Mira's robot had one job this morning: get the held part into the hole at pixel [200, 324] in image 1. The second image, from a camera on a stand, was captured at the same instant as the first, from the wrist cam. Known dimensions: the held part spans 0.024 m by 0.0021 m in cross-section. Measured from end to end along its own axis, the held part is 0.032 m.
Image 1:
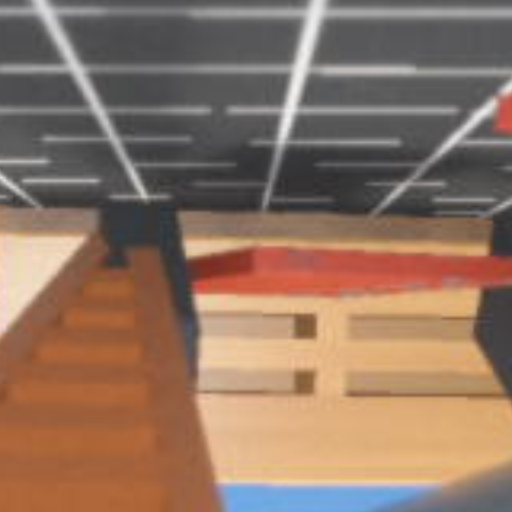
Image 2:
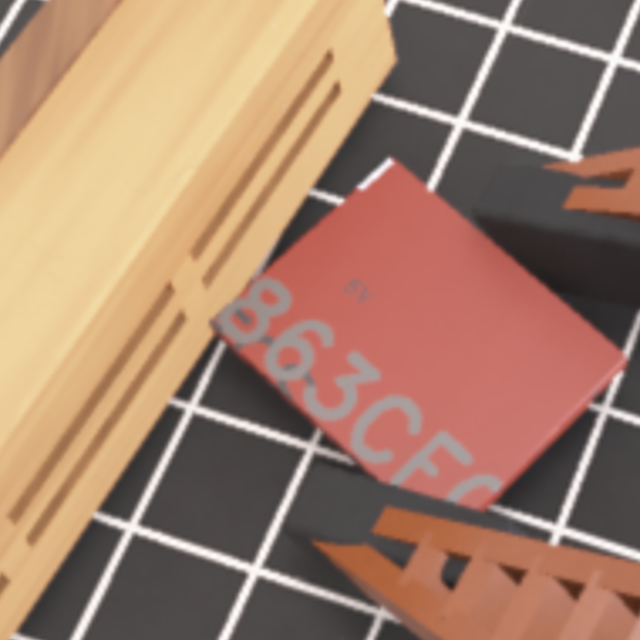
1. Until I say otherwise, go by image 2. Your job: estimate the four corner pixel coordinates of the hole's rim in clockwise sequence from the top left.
[338, 77], [341, 91], [206, 291], [201, 279]
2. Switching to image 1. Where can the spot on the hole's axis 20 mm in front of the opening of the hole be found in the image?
[224, 320]
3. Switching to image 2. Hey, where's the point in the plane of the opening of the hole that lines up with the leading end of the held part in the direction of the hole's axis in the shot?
[264, 224]
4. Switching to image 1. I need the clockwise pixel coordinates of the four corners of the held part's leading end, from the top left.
[120, 270], [339, 278], [338, 298], [120, 291]
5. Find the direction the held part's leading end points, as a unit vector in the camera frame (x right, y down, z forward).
[-0.35, -0.02, 0.94]
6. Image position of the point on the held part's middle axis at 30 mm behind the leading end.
[382, 266]
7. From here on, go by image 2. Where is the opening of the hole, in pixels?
[273, 182]
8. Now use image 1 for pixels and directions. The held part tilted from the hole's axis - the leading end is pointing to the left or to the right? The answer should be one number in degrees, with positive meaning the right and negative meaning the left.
-15.7
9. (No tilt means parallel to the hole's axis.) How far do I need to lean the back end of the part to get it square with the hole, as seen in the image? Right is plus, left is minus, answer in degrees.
-15.7°
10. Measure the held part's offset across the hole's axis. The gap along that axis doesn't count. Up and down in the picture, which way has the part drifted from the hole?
Up
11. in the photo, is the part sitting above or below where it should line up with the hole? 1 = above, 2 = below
1
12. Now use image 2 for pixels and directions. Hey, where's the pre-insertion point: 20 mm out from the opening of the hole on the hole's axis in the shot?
[454, 264]
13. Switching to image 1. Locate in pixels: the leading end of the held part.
[233, 284]
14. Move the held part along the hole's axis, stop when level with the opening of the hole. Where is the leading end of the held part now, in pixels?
[227, 286]
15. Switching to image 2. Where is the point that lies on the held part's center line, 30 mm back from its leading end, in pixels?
[524, 437]
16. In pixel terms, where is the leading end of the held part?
[303, 241]
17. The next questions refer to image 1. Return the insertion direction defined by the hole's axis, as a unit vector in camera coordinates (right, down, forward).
[-0.08, -0.03, 1.00]
